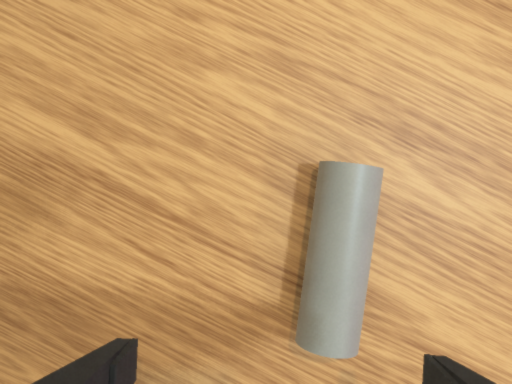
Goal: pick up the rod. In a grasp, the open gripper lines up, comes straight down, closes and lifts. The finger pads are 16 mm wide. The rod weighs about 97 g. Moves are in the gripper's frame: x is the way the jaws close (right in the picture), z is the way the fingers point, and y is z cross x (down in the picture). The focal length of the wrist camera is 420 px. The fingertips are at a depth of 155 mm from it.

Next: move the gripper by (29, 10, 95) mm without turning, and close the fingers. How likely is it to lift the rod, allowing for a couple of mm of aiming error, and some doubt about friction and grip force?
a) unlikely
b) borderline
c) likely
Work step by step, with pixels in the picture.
Open fingertips: (232, 312) and (409, 322)
Their height above the table: 11 mm
Way in: clear.
The fingers overlap it by 25 mm from their tips.
Width at the pads: 37 mm
Once gripped, the pads press on it about 5° from head-on.
Weight: about 97 g
Center of mass: (338, 255), 39 mm horizontally from the middle of where it's gripped
The pads can hold that.
Answer: c
